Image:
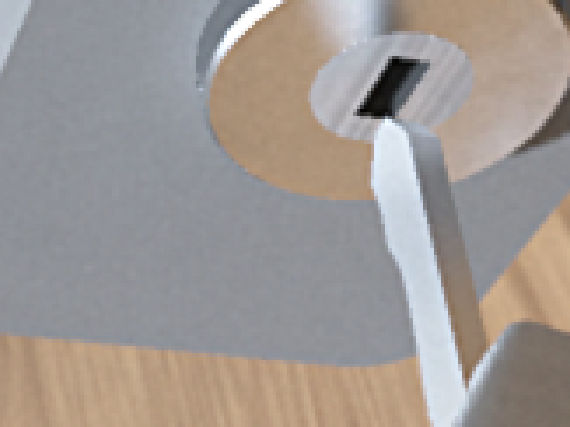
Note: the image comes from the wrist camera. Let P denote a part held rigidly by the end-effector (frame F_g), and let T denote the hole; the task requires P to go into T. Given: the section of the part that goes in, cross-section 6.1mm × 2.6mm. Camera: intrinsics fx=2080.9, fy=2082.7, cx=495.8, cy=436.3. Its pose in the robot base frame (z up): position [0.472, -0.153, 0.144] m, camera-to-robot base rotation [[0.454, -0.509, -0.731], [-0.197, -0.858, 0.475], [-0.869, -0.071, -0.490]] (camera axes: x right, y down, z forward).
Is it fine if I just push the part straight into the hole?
Yes. It's lined up and straight, so guide it straight in.

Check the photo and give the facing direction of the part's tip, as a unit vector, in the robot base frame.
[0.00, 1.00, 0.00]

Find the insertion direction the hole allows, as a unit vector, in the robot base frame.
[0.00, 1.00, 0.00]

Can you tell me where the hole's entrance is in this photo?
(392, 88)

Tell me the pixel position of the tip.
(397, 127)

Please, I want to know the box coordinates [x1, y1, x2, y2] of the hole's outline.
[352, 54, 432, 121]

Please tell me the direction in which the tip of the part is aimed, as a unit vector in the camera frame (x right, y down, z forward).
[-0.20, -0.86, 0.48]

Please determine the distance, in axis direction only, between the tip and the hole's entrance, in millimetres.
3.7

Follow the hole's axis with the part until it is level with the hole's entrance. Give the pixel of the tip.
(388, 87)

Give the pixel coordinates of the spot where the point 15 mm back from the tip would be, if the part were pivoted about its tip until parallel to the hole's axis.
(435, 300)

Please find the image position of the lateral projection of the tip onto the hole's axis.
(401, 128)
